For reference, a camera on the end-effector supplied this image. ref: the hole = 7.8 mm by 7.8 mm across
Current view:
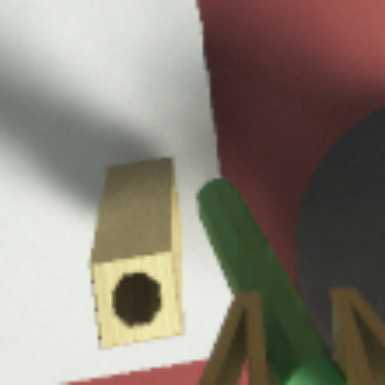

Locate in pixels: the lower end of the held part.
(217, 201)

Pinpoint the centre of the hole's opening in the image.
(135, 299)

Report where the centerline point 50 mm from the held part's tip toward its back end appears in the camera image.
(271, 309)

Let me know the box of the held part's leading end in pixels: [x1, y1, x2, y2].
[196, 178, 239, 224]

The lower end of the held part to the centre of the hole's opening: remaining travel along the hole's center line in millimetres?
6.8 mm

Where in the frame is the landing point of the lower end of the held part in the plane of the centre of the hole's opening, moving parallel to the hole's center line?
(216, 188)

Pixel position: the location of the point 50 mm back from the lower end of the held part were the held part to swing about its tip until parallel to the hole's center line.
(231, 327)

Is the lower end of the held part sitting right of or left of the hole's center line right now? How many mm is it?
right, 13.1 mm

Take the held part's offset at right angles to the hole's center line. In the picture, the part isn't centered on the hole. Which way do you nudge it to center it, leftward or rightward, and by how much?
Leftward, 13.1 mm

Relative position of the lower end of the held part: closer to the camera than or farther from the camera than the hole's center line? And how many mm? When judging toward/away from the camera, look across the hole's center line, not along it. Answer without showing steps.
closer, 17.0 mm

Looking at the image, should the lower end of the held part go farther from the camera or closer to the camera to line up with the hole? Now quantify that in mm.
farther, 17.0 mm

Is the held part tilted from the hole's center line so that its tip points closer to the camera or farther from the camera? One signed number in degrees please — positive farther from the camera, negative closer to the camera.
2

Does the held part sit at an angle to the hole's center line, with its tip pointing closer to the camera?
no

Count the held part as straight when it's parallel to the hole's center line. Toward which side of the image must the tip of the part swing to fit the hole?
Right

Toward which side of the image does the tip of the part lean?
Left
